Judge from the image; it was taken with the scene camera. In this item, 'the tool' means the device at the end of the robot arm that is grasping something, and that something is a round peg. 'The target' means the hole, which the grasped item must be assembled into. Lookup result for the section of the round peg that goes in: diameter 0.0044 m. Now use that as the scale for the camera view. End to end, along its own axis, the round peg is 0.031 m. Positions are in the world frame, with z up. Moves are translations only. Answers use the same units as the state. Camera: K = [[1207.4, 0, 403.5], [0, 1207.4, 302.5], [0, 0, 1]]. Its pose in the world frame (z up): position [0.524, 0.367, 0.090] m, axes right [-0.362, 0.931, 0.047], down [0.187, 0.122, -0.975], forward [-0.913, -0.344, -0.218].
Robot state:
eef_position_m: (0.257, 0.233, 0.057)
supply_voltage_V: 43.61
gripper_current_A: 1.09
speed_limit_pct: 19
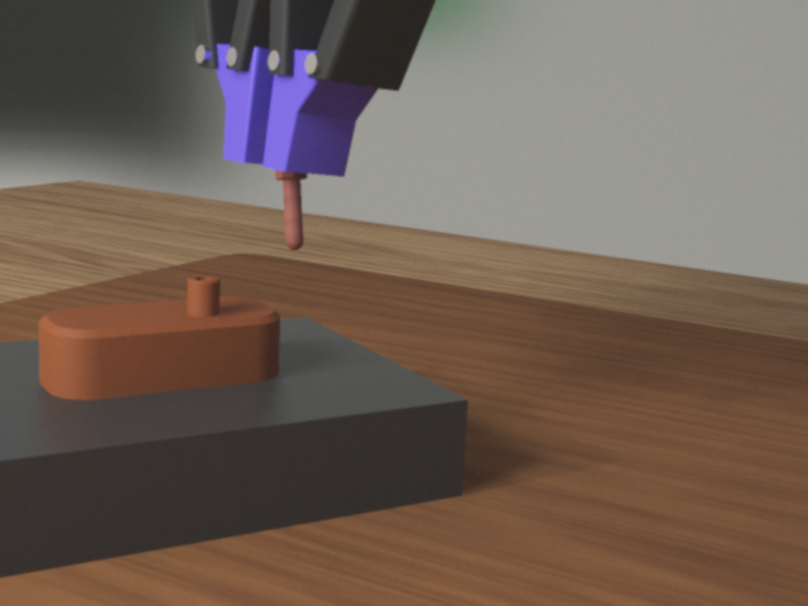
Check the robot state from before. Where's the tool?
(0.257, 0.233, 0.057)

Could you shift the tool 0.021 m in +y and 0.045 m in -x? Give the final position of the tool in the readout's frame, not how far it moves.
(0.212, 0.254, 0.057)
